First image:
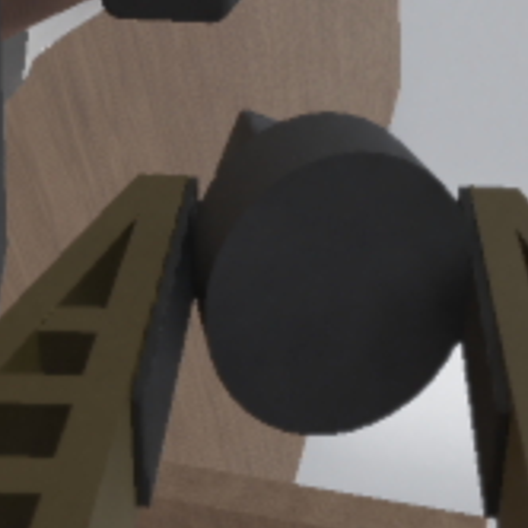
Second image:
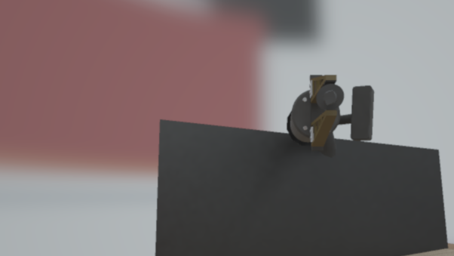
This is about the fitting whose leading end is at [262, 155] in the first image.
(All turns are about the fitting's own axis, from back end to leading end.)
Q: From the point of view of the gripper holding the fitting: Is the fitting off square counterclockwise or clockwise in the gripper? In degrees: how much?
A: clockwise, 21 deg
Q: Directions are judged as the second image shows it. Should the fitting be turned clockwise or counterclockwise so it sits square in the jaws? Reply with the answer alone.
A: clockwise
